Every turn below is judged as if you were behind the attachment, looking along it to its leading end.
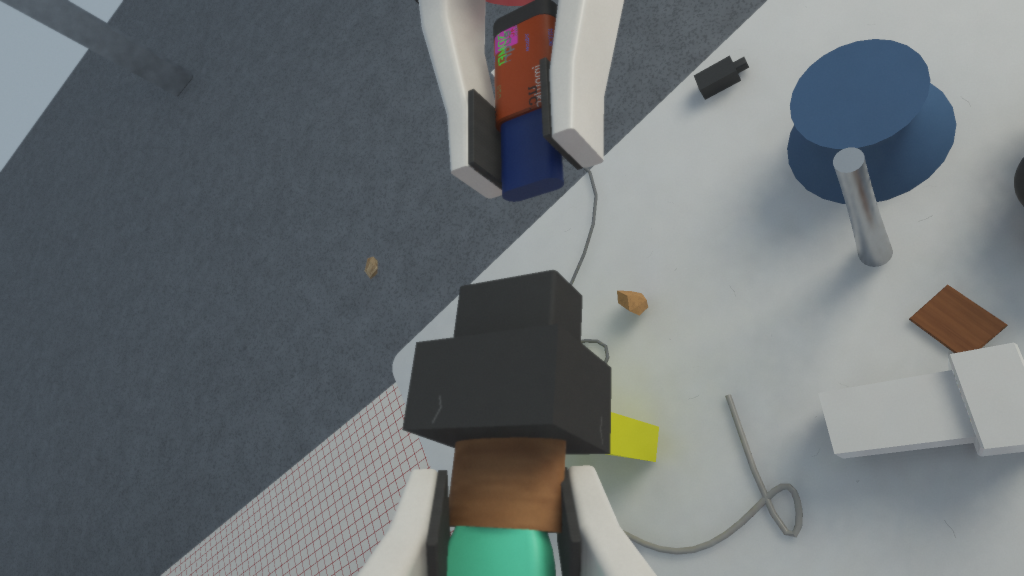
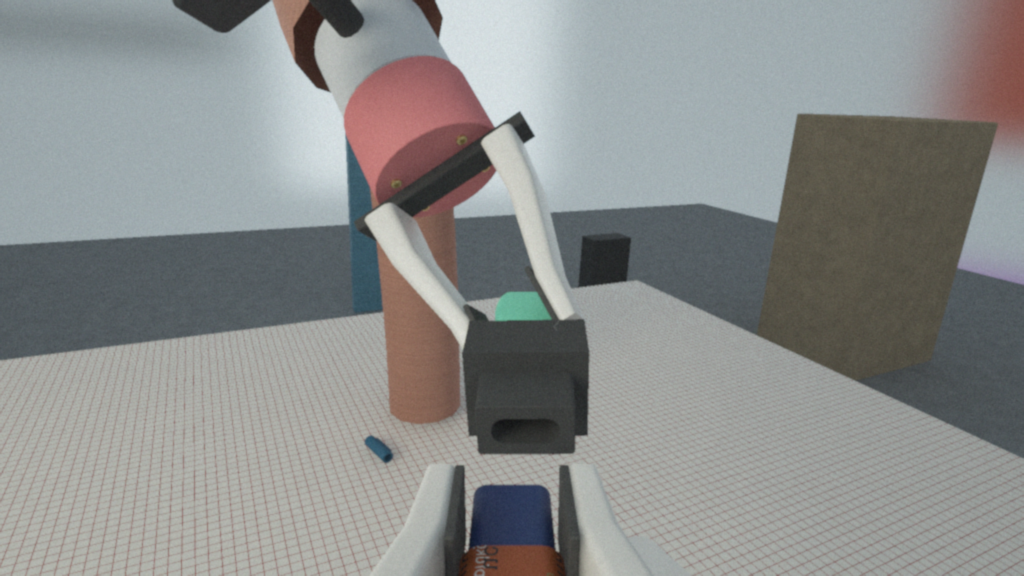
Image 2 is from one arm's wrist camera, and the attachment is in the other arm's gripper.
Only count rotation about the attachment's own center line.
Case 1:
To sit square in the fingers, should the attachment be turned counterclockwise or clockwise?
clockwise
